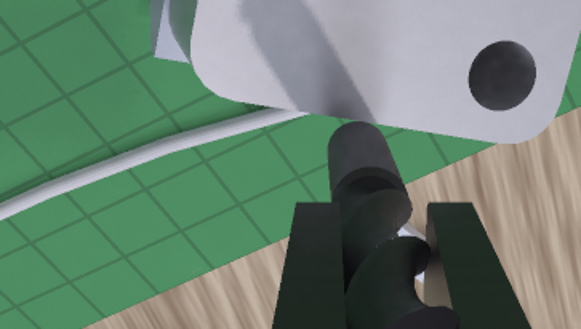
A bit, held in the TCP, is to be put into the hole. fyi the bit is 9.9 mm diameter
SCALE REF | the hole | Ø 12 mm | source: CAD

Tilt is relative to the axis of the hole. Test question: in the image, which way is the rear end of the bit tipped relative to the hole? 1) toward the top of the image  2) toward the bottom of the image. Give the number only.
1
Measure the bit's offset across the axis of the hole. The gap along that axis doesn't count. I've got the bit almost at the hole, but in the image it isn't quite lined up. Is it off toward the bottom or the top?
bottom
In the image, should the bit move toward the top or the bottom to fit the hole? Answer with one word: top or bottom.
top
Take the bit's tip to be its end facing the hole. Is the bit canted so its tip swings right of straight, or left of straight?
Right
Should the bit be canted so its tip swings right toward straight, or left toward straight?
Left
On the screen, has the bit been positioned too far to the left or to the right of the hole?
It has been positioned too far to the left.
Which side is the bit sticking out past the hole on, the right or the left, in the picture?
left
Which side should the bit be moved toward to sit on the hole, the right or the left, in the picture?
right
